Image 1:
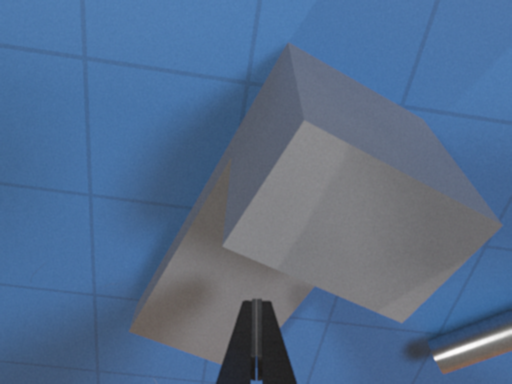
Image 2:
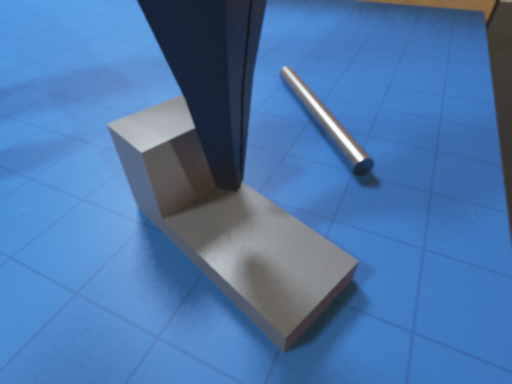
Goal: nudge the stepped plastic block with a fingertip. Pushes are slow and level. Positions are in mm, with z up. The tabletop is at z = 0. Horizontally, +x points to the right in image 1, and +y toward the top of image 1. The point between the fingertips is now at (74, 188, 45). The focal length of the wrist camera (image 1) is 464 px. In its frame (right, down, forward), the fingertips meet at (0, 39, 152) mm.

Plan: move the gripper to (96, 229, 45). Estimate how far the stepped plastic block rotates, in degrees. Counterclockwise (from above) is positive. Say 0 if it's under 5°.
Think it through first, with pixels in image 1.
The push goes from (256, 310) to (337, 204).
In image 1, it goes mostly up.
The center of mass is at (292, 216). Projected to the push's height, it's at (297, 259).
The push's line passes through the center of mass.
Pushing up, through the center of mass, slides it with almost no turn.
Answer: 0
